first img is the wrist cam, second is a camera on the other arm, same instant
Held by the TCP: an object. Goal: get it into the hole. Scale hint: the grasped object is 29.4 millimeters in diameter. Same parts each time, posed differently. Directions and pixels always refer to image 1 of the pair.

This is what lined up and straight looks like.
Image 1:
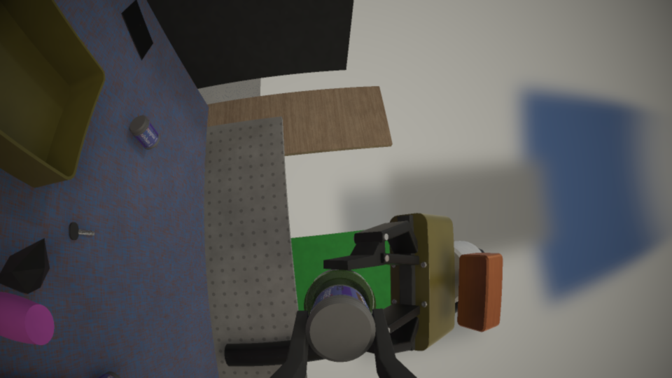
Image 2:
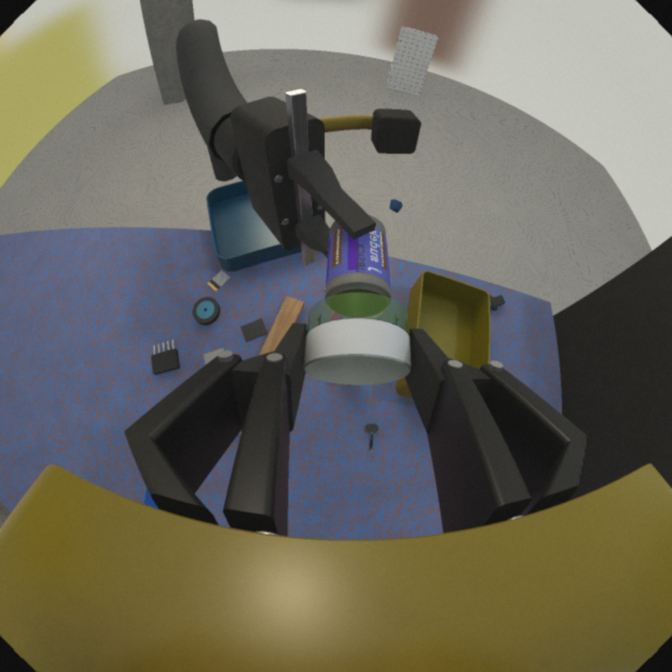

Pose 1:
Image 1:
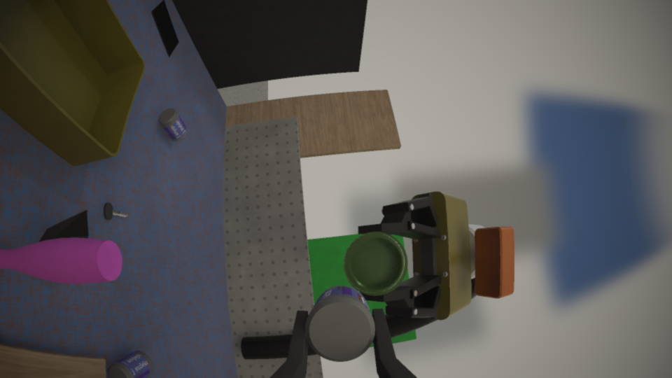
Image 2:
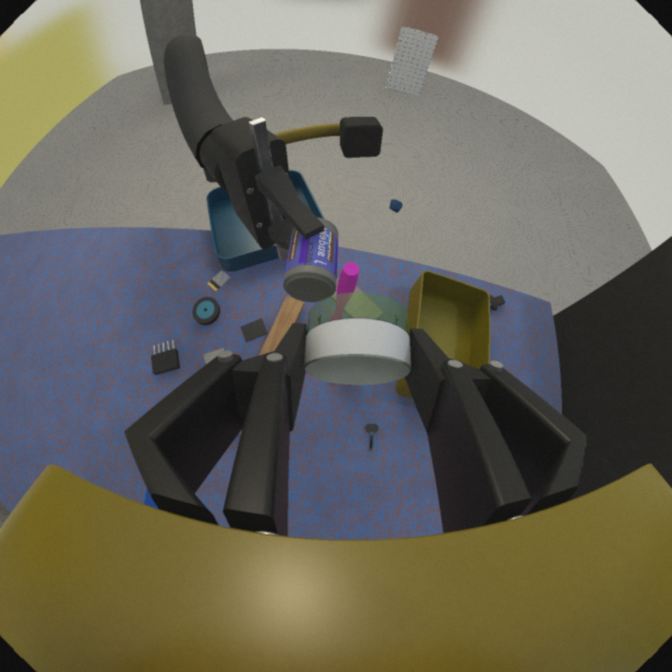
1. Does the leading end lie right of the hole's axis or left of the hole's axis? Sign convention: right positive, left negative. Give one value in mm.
-22.4
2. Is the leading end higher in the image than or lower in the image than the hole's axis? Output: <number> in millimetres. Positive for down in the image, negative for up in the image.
25.2
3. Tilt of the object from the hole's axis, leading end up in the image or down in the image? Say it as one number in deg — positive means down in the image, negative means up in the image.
0
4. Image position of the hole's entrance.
(376, 263)
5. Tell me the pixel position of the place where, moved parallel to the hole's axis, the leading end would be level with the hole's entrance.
(342, 301)

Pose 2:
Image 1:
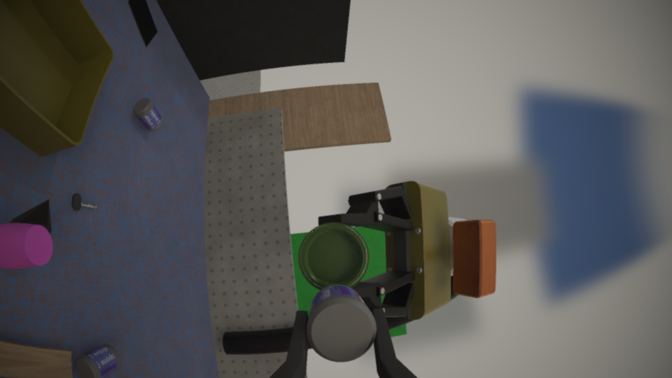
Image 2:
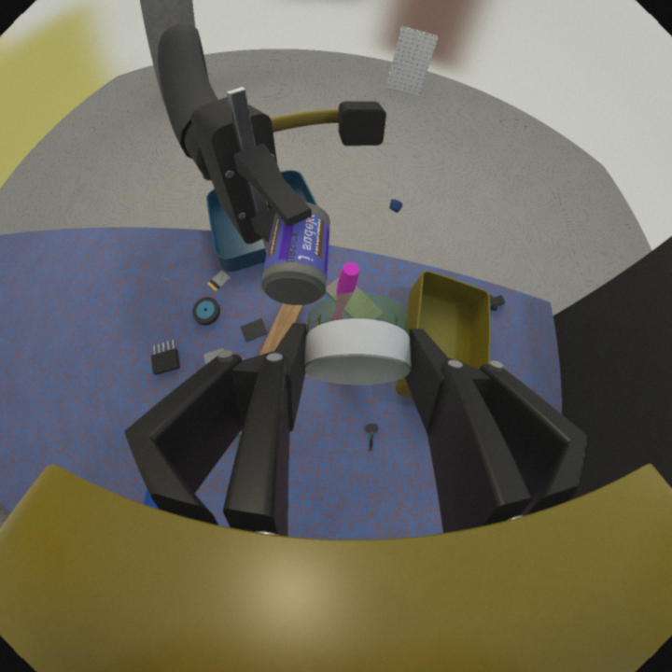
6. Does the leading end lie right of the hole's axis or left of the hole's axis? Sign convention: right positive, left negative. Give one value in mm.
2.1
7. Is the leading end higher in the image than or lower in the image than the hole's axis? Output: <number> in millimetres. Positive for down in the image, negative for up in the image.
29.0
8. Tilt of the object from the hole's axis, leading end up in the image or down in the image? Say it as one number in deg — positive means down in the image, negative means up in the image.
0
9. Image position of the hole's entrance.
(333, 257)
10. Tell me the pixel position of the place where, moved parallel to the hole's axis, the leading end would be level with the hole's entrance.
(337, 305)

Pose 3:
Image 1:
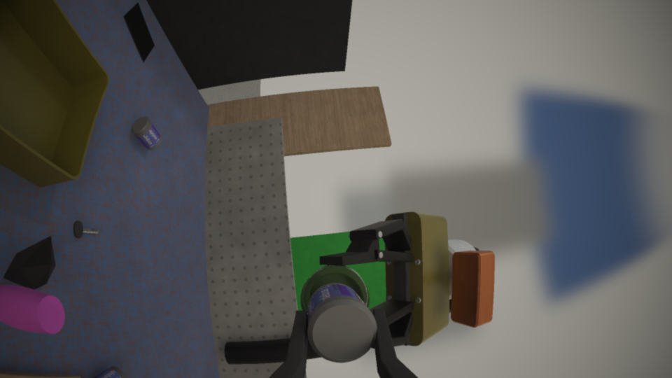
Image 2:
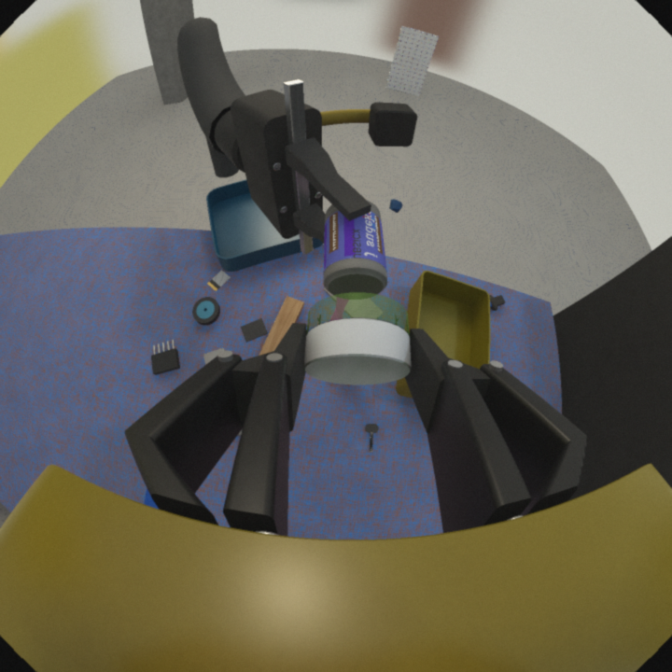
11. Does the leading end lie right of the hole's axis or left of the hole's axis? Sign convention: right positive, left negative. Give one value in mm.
-0.1
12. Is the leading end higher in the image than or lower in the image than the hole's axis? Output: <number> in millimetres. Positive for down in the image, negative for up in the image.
1.0
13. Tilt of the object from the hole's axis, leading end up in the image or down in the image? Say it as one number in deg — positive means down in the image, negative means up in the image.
-2
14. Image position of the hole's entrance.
(335, 300)
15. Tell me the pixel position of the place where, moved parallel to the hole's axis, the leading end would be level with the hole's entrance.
(334, 302)
